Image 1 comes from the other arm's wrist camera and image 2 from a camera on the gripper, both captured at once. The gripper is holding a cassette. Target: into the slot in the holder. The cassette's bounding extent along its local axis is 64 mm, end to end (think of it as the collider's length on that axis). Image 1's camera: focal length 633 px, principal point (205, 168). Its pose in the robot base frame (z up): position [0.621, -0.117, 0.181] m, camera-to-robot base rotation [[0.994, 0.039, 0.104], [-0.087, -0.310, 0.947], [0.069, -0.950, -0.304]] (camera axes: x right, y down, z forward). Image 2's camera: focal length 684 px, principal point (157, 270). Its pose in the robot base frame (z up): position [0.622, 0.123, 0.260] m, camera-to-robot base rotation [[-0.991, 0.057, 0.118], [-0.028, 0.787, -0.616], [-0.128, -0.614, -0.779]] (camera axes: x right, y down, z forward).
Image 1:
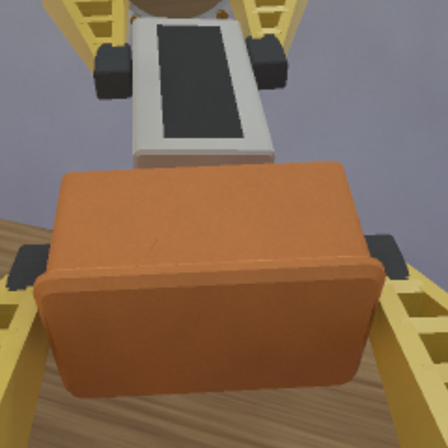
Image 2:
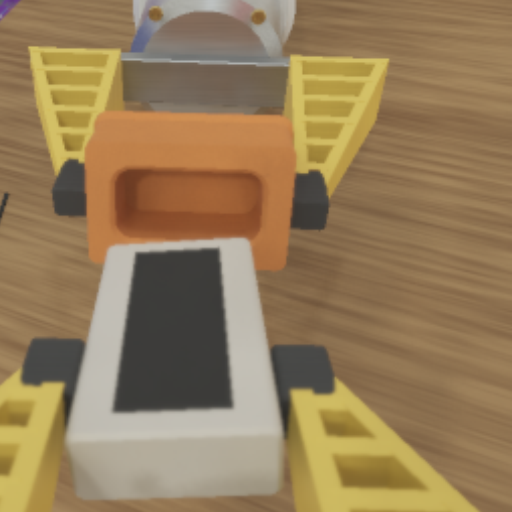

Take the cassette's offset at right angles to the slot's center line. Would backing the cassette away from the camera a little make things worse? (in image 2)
Yes
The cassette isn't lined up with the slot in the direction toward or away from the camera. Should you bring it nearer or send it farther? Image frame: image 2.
Nearer
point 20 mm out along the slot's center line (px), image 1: (200, 160)
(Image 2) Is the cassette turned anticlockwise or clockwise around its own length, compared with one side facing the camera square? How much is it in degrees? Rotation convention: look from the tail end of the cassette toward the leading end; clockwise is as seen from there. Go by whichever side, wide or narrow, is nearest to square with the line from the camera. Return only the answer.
anticlockwise, 5°
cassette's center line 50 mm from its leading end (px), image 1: (189, 62)
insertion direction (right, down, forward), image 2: [0.08, -0.45, 0.89]
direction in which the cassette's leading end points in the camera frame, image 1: [0.09, 0.66, -0.75]
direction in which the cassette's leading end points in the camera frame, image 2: [0.04, -0.48, 0.87]
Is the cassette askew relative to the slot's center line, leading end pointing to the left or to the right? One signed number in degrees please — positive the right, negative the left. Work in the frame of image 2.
-2
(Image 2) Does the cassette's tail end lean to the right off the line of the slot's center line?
yes
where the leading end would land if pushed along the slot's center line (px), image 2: (184, 229)
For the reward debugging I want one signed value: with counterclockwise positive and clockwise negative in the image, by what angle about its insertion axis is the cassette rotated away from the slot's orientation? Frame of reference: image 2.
5°
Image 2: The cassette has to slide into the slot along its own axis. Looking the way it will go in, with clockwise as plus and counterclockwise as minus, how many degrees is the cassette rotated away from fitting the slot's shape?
-5°
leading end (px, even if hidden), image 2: (179, 266)
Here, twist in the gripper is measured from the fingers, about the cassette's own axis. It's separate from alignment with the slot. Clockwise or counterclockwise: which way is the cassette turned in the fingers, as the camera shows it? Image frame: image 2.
counterclockwise
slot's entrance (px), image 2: (187, 208)
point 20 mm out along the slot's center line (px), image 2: (184, 240)
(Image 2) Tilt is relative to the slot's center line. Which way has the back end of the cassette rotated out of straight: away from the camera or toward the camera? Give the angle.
Away from the camera, 2°
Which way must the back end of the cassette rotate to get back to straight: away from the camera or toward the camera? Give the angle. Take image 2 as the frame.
Toward the camera, 2°
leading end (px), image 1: (203, 175)
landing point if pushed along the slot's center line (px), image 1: (208, 246)
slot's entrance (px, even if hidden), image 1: (204, 227)
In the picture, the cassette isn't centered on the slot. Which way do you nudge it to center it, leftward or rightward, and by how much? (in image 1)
Leftward, 0.7 mm
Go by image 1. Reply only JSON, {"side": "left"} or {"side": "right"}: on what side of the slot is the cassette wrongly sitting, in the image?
{"side": "right"}
